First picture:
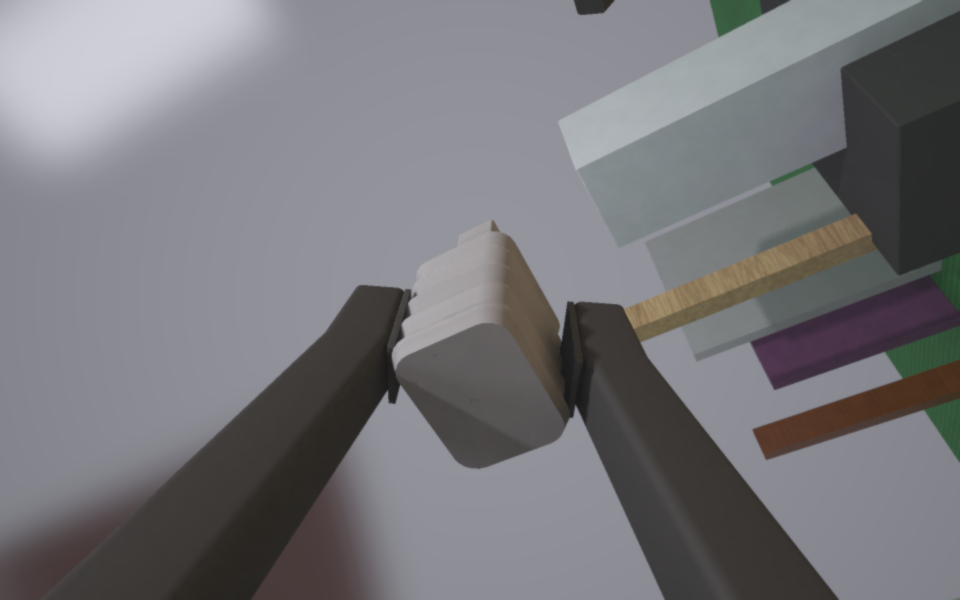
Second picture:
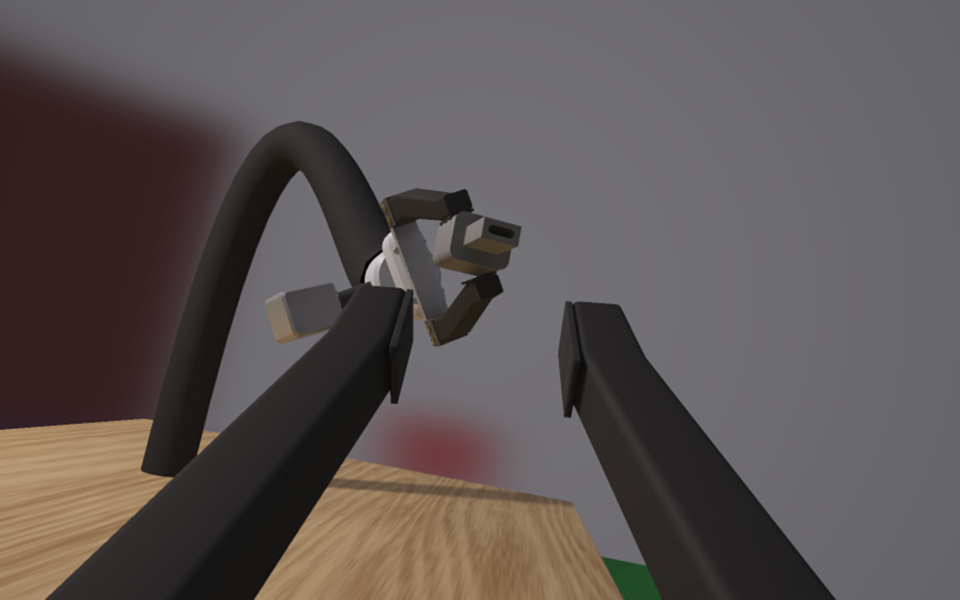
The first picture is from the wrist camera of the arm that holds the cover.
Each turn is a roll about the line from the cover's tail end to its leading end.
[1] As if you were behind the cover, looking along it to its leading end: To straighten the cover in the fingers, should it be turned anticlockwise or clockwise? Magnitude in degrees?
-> clockwise, 32°
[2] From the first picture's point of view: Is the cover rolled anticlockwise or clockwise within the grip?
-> anticlockwise
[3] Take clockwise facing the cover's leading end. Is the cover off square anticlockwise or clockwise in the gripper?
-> clockwise
